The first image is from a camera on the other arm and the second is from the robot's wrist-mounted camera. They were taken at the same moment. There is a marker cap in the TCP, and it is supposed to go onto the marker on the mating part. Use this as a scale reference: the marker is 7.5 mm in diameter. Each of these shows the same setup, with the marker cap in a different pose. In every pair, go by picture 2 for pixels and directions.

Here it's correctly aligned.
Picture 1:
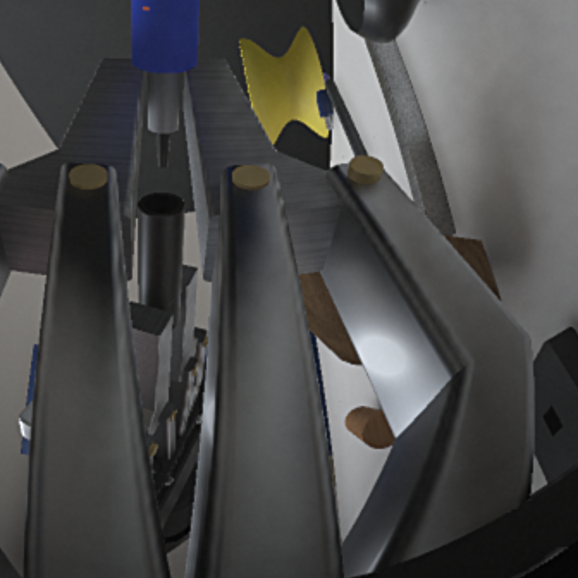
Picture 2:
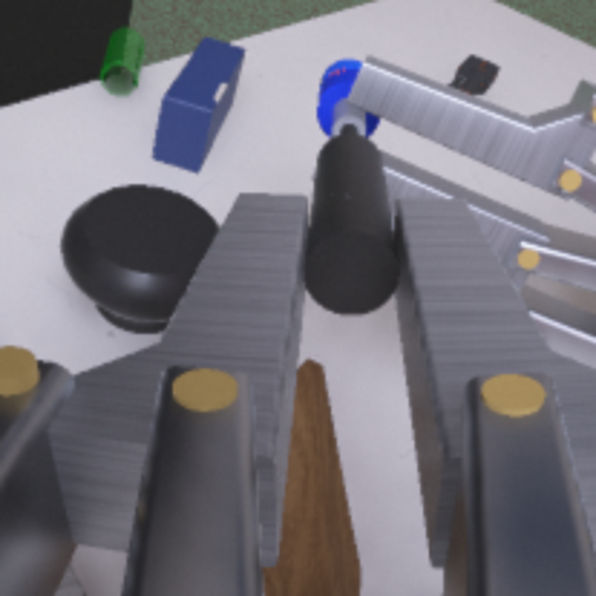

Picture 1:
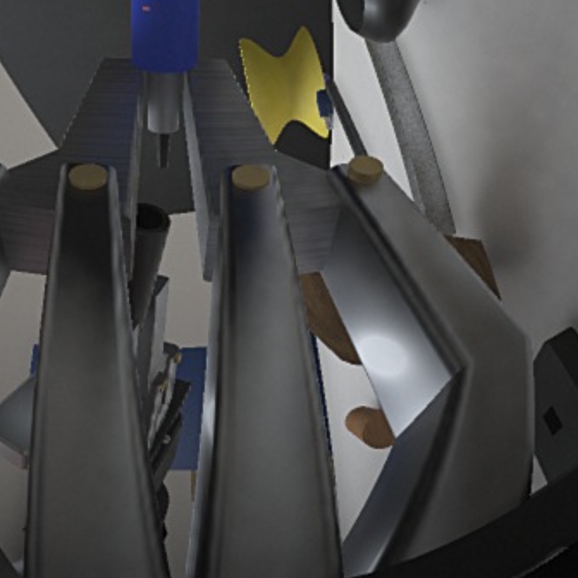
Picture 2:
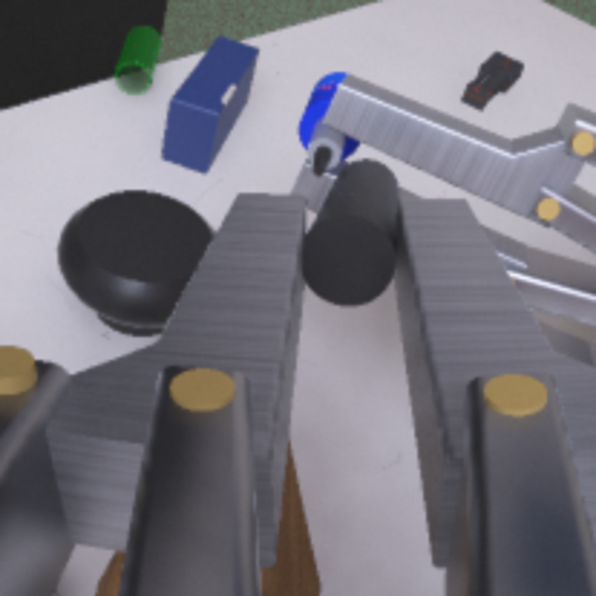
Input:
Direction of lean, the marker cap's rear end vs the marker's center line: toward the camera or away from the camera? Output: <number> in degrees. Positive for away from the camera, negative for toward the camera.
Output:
-9.8
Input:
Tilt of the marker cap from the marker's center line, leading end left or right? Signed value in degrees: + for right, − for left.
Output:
2.7
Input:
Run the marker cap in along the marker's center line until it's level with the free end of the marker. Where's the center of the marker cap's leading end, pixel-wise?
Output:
x=368, y=172

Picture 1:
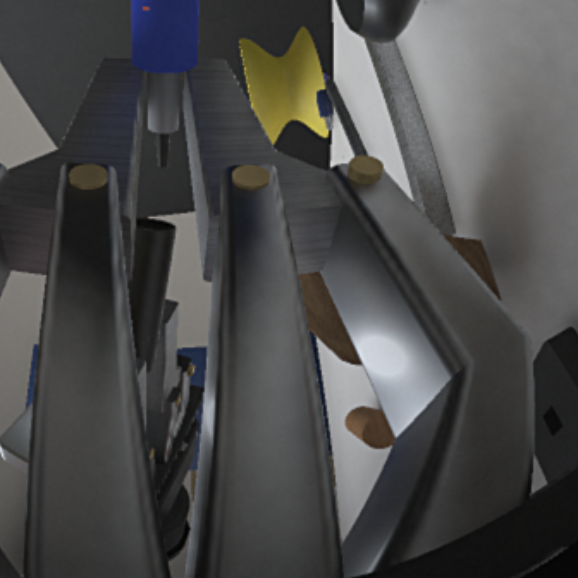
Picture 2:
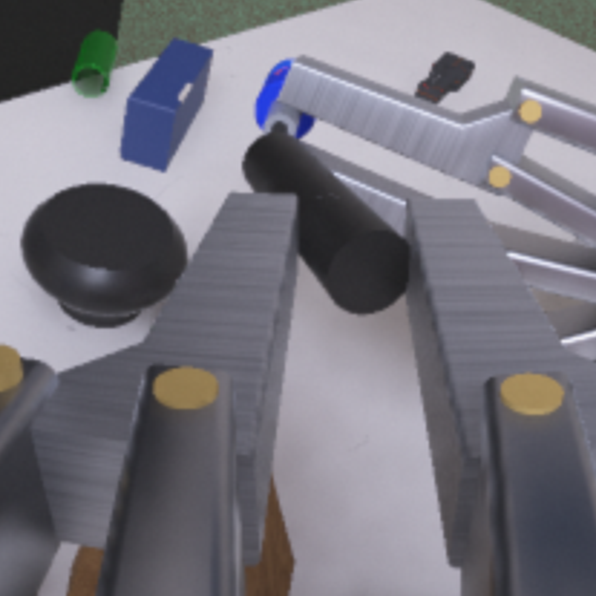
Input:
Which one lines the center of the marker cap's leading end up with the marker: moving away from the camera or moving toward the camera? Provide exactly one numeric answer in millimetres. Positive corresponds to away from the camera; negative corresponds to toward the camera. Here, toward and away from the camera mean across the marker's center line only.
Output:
1.9
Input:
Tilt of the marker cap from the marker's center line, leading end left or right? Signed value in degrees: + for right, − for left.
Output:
-20.5
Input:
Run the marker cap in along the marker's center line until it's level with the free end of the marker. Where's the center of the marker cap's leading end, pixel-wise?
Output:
x=282, y=136
